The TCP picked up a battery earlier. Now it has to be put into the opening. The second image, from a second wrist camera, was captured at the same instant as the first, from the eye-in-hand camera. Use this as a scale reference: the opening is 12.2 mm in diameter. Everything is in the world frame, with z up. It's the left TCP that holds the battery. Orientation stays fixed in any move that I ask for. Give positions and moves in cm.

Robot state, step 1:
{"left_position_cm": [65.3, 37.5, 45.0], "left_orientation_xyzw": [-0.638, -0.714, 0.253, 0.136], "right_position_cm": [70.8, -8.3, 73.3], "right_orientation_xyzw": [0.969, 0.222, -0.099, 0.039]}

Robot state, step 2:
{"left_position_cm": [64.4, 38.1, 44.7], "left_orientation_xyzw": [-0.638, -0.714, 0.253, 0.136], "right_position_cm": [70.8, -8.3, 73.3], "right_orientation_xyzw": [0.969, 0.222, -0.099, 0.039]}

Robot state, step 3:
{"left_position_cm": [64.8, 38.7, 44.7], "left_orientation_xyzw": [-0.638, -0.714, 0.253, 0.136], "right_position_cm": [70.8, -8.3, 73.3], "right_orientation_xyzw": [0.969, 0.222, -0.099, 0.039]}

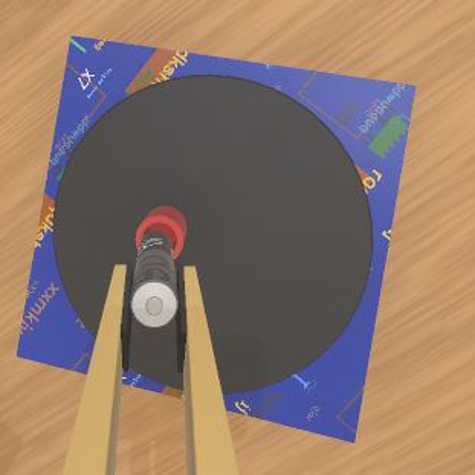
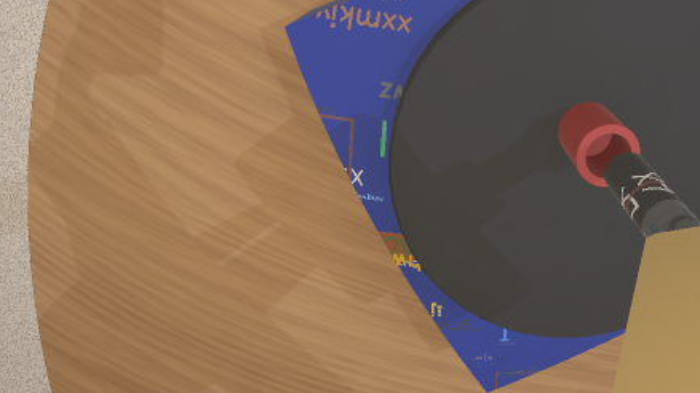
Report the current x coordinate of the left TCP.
64.8 cm

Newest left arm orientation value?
[-0.638, -0.714, 0.253, 0.136]
